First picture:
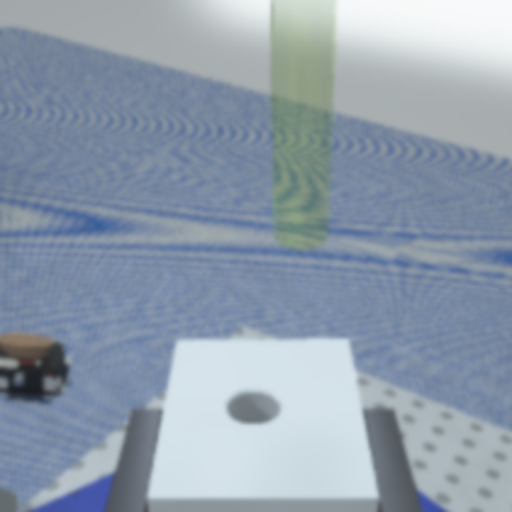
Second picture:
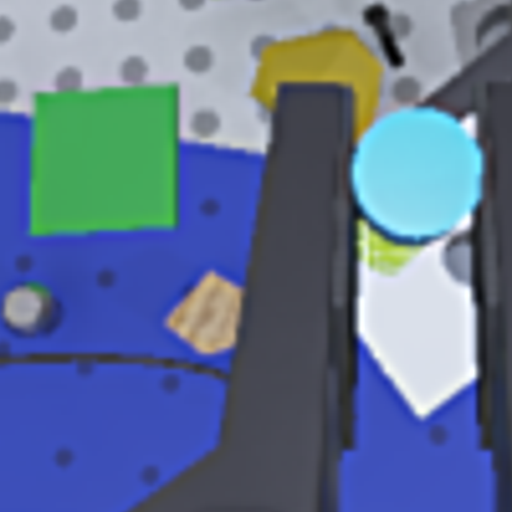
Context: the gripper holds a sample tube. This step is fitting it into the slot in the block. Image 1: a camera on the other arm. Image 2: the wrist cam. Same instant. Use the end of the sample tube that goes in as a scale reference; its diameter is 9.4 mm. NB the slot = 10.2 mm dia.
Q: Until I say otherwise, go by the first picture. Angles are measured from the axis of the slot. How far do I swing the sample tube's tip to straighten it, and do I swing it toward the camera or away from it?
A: 2°, toward the camera
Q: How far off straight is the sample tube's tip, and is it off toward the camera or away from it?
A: 2°, away from the camera
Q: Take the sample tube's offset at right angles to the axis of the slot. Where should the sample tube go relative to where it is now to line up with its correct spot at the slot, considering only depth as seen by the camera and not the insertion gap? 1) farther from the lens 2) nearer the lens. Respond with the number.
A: 2
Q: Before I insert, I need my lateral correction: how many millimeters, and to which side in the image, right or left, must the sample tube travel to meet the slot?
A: 8 mm, left
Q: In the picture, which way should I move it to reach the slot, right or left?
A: left
